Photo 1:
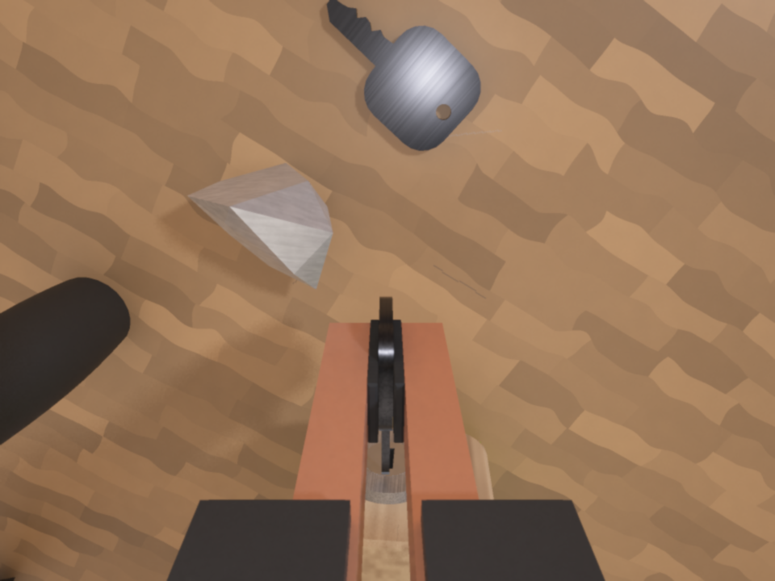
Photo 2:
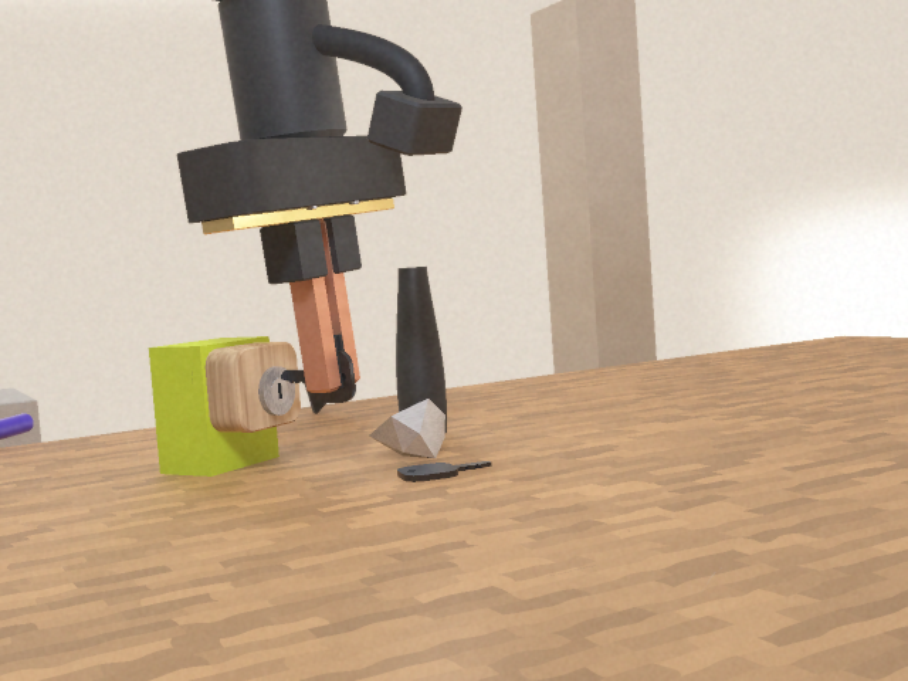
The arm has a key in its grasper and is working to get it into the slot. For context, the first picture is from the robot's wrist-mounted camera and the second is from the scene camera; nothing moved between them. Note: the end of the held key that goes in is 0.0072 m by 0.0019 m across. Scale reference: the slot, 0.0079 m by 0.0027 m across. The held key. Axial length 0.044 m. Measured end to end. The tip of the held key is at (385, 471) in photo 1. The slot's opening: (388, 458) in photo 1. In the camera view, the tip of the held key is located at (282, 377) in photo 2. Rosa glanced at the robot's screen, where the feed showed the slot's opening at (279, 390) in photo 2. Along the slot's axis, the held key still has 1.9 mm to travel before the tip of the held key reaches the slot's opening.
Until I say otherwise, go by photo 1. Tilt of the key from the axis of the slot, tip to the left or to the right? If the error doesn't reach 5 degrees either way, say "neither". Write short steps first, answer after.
Tip at (385, 471)
30 mm back along its center line: (385, 366)
If it were straight, that would be at (385, 366)
The difference has a component of 0.0 px to the left
At about 4.44 px/mm, that's 0.0 / 4.44 = 0.0 mm
Its tail end leans asin(0.0 / 30) = 0° that way
So: neither
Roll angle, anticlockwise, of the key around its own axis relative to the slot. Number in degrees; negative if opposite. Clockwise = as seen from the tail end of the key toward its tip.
4
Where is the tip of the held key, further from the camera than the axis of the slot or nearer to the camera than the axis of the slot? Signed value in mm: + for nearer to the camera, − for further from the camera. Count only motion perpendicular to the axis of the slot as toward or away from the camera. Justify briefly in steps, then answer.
Photo 1: tip at (385, 471), slot at (388, 458)
Photo 2: tip at (282, 377), slot at (279, 390)
Let g be the gap along the axis, d the offset away from photo 1's camera, and s the offset to the right in photo 1
s ≈ -0.8 mm
In photo 1 it looks -3.1 mm out along the axis: 0.76 g + 0.65 d = -3.1
In photo 2 it looks -7.0 mm across the axis (down is positive): 0.98 d + 0.2 s = -7.0
Solving: g = 1.9 mm, d = -7.0 mm
So: 7.0
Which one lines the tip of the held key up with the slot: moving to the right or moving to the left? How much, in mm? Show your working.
Tip at (385, 471), slot at (388, 458)
Gap along the axis ≈ 1.9 mm
Pushed straight in, it lands at (385, 477)
Its miss has a component of 3.0 px to the left
Scale that way ≈ 3.92 px/mm
Offset = 3.0 / 3.92 = 0.8 mm
So: right, 0.8 mm
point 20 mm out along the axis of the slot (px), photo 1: (389, 393)
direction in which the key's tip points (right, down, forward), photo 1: [0.00, 0.92, 0.39]
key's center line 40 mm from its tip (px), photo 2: (345, 376)
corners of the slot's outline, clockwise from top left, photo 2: (277, 383), (280, 382), (282, 398), (278, 399)
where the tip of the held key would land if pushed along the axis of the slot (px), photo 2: (279, 377)
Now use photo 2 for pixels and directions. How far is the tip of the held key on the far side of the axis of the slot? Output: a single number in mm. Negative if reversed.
-0.6
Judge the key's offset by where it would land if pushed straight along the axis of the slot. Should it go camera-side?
No.
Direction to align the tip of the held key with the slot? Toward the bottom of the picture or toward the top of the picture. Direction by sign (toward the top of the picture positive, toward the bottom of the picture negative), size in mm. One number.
-7.0
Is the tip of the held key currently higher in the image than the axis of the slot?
yes
